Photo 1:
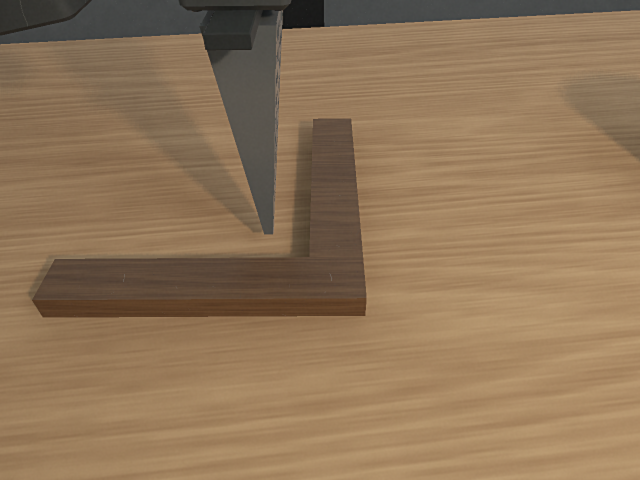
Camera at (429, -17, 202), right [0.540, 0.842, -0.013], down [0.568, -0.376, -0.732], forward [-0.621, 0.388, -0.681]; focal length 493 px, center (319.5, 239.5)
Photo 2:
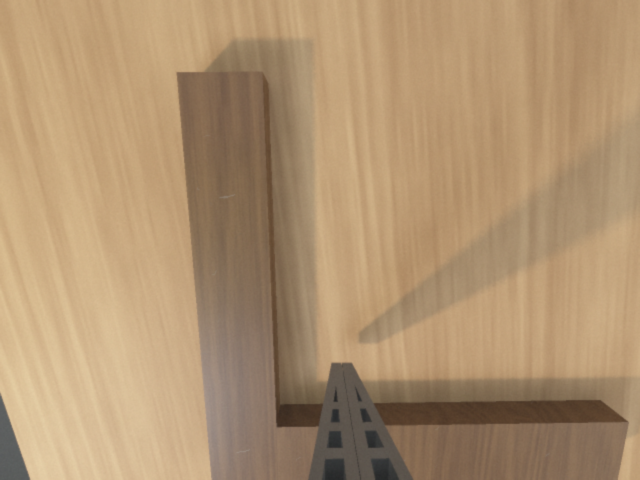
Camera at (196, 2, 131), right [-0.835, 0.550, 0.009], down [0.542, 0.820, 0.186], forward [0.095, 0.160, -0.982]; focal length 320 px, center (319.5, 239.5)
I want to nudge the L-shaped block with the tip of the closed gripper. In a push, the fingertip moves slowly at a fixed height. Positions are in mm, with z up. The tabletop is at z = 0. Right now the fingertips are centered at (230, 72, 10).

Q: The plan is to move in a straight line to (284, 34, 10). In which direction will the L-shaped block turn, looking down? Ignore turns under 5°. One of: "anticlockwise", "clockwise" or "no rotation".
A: no rotation
